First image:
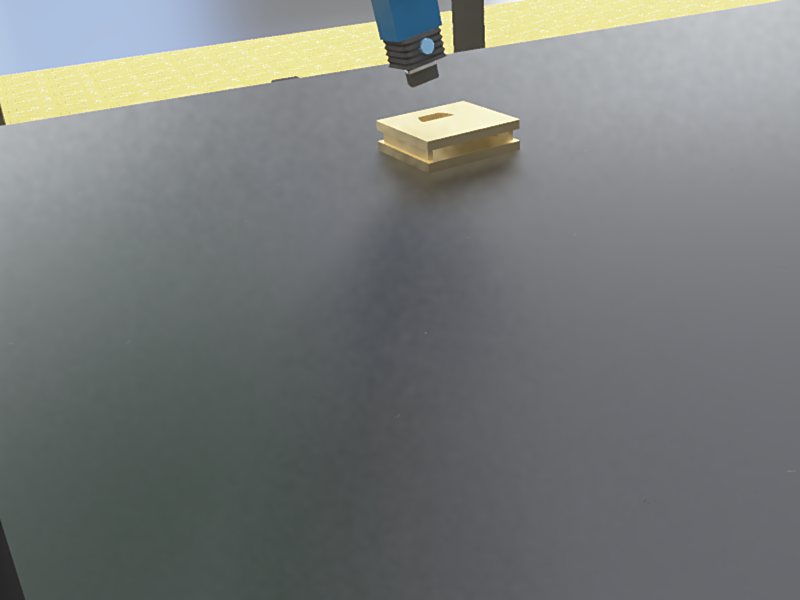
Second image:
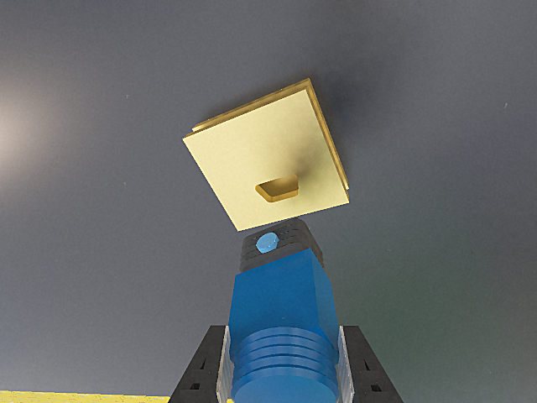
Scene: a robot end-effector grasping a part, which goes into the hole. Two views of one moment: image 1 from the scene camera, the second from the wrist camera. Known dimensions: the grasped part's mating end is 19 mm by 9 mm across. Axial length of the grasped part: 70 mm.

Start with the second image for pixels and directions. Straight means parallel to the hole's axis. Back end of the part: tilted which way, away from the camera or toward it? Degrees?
Toward the camera, 3°
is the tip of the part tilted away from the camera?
yes
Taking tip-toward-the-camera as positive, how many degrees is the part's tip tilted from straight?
-3 degrees
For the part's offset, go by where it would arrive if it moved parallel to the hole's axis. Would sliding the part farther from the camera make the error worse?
Yes
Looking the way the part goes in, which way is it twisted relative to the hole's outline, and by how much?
Counterclockwise, 3°
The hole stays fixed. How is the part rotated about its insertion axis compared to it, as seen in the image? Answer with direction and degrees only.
counterclockwise 3 degrees
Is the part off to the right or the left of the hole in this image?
The right
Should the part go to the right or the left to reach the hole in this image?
The left
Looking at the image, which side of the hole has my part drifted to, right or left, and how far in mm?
Right, 6 mm
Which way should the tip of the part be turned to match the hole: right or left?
Right
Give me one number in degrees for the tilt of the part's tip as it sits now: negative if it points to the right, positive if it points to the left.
+8°
